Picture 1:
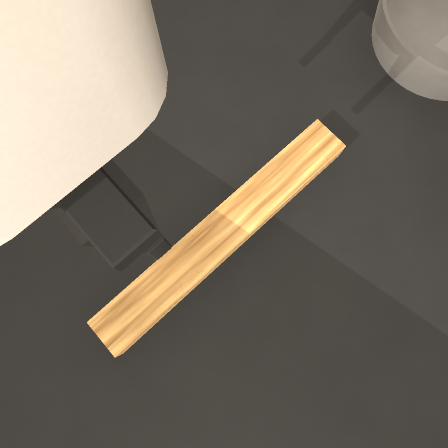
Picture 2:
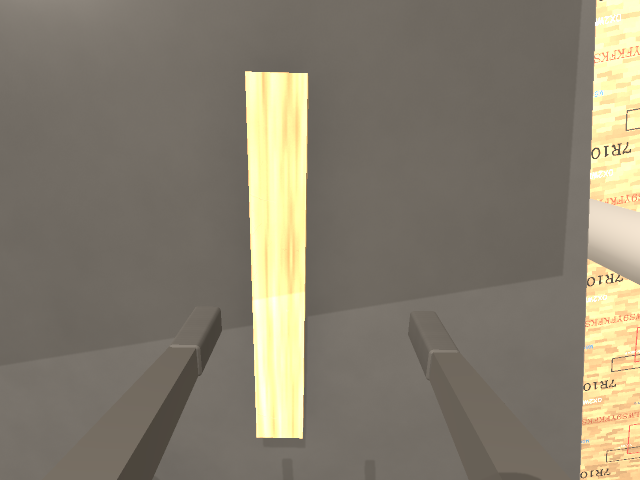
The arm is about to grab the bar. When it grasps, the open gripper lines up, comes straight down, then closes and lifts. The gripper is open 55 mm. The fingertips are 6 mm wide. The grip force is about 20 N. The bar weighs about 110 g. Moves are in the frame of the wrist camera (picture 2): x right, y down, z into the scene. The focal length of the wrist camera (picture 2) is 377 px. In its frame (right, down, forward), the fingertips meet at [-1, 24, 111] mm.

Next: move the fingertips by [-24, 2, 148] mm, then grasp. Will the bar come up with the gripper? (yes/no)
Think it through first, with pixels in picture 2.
Open fingertips: [243, 276] and [323, 278]
Their height above the table: 8 mm
Way in: clear.
The fingers overlap it by 14 mm from their tips.
Width at the pads: 33 mm
Once gripped, the pads press on it head-on.
Weight: about 110 g
Center of mass: [279, 276], 2 mm horizontally from the middle of where it's gripped
The pads can hold that.
Answer: yes
